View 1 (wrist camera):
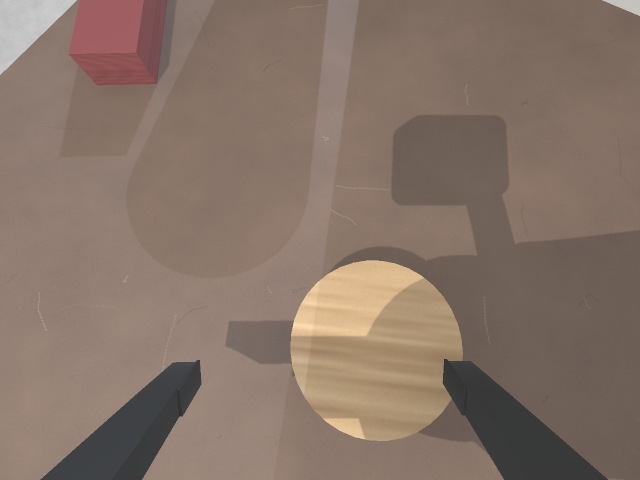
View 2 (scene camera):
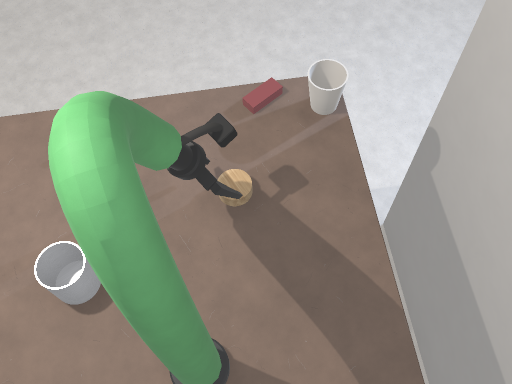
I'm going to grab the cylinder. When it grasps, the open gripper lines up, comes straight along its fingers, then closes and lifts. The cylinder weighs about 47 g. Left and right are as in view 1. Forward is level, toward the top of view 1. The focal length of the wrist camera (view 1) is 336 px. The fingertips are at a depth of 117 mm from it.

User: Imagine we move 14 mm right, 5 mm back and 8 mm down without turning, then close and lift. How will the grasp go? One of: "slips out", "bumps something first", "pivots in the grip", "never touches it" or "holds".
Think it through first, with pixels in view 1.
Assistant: Open fingertips: (245, 383) and (474, 382)
Their height above the table: 21 mm
Way in: clear.
The fingers overlap it by 7 mm from their tips.
Width at the pads: 58 mm
Once gripped, the pads press on it about 20° from head-on.
Weight: about 47 g
Center of mass: (371, 343)
The pads can hold that.
Answer: holds
